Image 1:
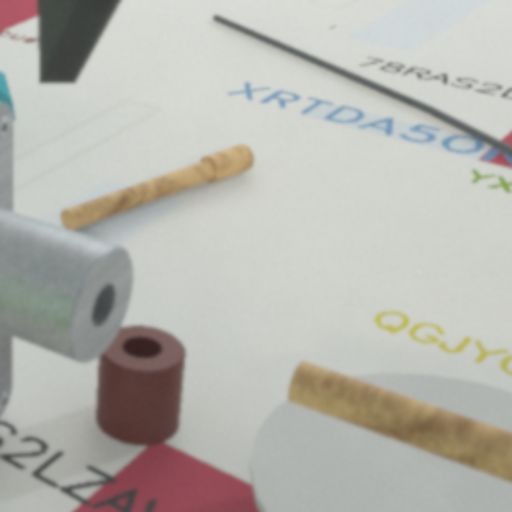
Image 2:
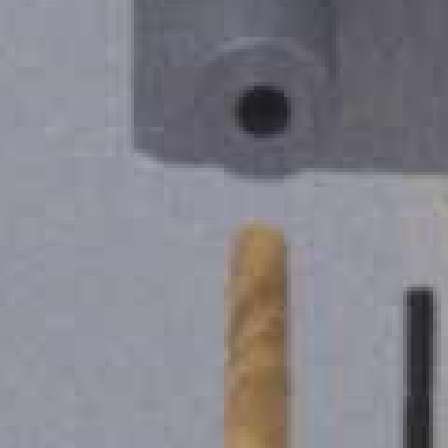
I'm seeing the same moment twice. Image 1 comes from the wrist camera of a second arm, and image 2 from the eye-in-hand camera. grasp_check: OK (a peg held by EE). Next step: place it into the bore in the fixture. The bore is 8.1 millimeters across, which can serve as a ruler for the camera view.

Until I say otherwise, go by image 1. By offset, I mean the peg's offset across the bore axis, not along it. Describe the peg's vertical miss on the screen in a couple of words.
Too far down

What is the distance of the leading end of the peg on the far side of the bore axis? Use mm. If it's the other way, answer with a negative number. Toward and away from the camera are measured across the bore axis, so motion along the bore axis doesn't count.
-2.0

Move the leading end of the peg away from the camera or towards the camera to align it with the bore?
Away
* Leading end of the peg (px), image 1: (296, 381)
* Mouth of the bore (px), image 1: (103, 305)
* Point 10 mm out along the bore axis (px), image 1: (154, 323)
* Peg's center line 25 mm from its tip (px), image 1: (464, 440)
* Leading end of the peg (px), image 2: (260, 248)
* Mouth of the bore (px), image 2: (263, 112)
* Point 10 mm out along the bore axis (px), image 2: (263, 142)
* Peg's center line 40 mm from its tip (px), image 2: (257, 435)
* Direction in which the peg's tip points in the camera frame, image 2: [-0.02, -0.46, 0.89]
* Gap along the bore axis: 35.9 mm
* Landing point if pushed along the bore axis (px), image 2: (261, 127)
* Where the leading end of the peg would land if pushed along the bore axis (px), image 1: (97, 310)
